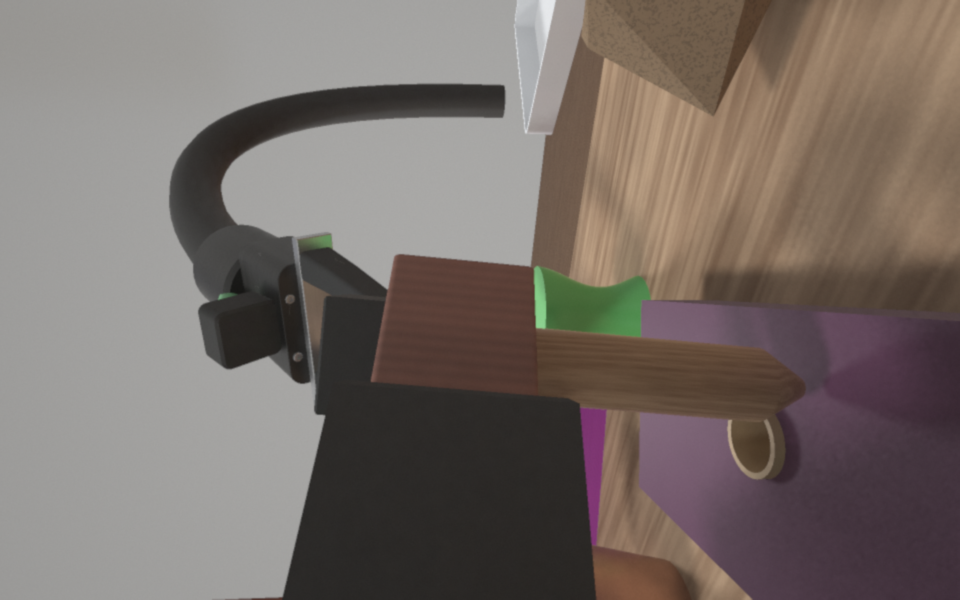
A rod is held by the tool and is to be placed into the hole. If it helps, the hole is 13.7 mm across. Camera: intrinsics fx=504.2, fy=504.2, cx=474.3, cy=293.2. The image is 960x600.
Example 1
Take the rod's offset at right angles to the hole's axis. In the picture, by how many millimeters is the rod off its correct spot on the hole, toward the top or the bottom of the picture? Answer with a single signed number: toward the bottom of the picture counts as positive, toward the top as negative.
-9.6 mm
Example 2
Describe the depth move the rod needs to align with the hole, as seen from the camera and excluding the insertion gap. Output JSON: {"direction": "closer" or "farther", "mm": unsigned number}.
{"direction": "farther", "mm": 17.7}
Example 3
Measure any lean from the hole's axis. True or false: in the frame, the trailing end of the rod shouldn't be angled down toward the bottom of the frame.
False
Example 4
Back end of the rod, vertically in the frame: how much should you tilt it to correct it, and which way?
5°, down
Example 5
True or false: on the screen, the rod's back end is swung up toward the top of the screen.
True
